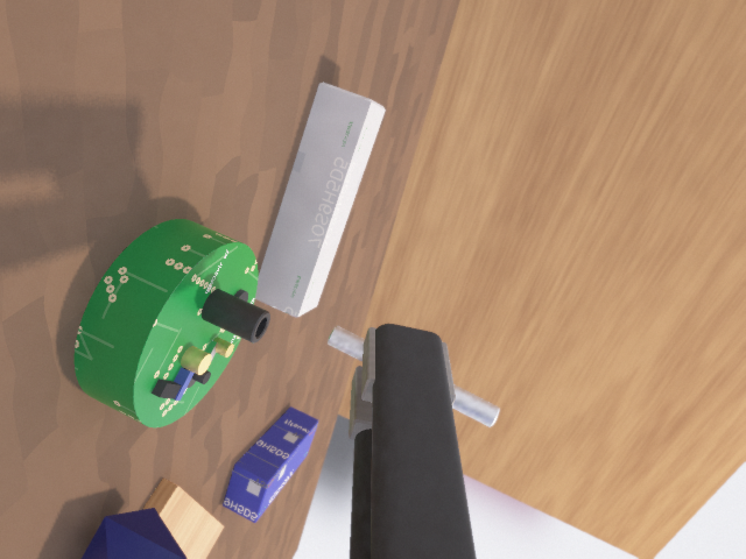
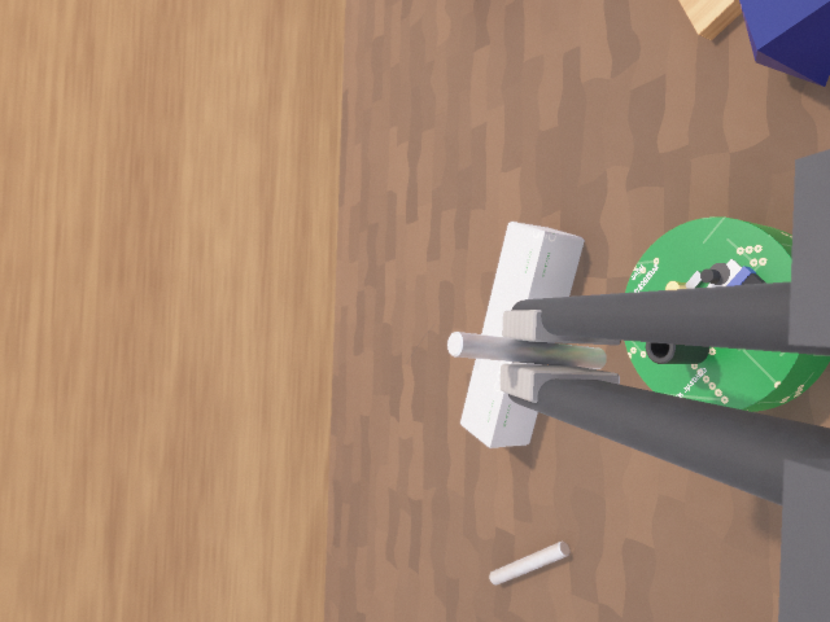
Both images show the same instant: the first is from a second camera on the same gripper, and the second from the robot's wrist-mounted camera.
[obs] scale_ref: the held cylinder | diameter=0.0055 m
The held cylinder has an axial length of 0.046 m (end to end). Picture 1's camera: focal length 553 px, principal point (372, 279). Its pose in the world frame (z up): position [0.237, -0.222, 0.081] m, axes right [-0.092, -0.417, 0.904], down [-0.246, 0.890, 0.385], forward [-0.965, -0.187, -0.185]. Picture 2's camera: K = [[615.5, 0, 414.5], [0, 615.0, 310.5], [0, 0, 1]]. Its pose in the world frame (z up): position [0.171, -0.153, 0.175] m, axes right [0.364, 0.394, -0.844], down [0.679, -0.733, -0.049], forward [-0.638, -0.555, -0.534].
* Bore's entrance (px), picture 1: (262, 327)
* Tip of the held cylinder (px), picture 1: (331, 334)
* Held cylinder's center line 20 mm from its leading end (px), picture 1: (401, 369)
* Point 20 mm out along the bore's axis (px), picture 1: (330, 359)
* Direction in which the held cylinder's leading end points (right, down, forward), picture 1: [-0.89, -0.43, 0.15]
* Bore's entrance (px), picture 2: (659, 346)
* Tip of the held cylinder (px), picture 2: (599, 358)
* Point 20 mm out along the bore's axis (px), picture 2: (608, 345)
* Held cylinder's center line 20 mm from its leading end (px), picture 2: (541, 353)
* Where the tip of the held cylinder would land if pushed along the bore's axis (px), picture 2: (643, 359)
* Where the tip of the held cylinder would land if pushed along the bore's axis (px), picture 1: (273, 307)

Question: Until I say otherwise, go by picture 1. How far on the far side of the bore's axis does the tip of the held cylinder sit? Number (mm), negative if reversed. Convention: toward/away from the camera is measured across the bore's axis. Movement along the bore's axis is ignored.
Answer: 1.4

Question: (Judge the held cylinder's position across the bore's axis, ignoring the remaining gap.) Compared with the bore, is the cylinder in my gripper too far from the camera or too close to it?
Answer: It's too far from the camera.

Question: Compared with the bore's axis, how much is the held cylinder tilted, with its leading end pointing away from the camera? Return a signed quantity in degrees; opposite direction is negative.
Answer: -2.5
